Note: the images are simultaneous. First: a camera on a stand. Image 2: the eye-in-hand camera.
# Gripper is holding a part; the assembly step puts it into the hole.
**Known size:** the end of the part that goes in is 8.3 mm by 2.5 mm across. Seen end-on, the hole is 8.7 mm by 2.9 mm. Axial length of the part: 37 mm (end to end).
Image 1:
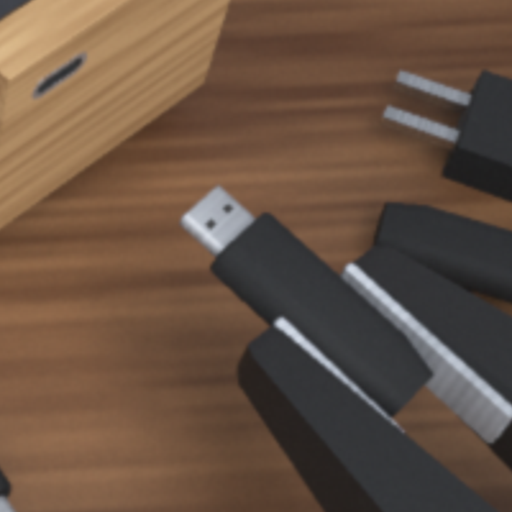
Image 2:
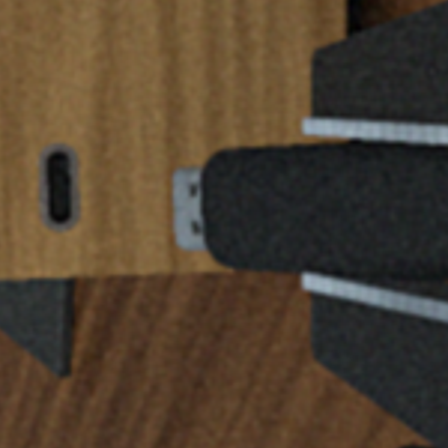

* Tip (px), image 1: (198, 203)
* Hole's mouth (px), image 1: (59, 75)
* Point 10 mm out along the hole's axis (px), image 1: (108, 121)
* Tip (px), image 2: (184, 208)
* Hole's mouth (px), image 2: (59, 187)
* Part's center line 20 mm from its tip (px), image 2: (336, 208)
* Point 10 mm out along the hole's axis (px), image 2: (100, 194)
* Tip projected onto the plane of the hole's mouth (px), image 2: (59, 187)
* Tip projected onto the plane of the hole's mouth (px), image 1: (59, 75)
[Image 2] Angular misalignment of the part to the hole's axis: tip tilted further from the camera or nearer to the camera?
Nearer
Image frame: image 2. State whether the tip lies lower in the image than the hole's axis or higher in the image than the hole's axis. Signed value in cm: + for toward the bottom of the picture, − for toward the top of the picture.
0.0
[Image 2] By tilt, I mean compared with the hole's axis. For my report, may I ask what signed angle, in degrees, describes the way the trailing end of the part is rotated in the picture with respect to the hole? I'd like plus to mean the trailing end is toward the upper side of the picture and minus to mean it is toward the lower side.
+6°
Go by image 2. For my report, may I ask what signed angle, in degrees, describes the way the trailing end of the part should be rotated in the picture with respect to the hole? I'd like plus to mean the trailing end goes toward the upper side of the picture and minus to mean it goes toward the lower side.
-6°
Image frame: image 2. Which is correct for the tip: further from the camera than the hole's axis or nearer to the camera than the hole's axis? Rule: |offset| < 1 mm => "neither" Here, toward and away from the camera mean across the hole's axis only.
neither
